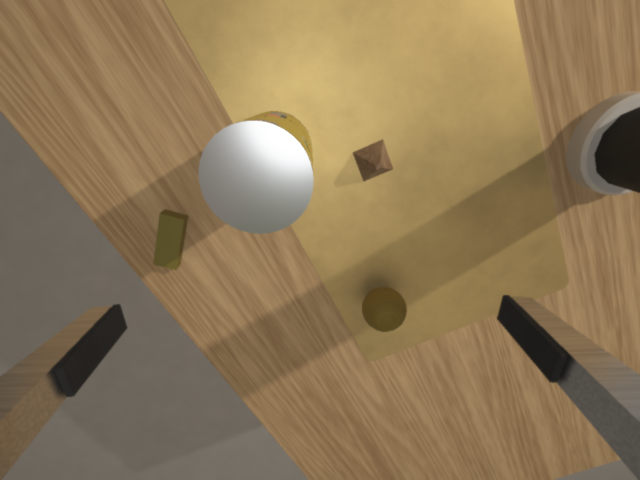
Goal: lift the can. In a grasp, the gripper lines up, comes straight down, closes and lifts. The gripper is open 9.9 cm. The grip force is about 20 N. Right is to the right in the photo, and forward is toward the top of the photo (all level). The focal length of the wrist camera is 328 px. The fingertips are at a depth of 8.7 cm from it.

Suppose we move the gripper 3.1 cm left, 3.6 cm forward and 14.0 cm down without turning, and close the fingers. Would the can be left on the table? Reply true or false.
true

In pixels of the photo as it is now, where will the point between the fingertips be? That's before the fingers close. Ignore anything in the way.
[259, 123]

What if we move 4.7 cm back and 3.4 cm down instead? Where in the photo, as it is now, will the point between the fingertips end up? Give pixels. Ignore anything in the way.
[314, 354]

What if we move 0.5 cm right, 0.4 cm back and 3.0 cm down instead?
[326, 269]

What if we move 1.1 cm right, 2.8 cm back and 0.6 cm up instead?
[352, 404]

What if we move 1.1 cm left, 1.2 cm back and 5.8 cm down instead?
[288, 255]

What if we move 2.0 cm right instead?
[388, 309]

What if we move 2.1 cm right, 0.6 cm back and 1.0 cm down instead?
[382, 306]

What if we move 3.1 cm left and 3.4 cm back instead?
[213, 405]
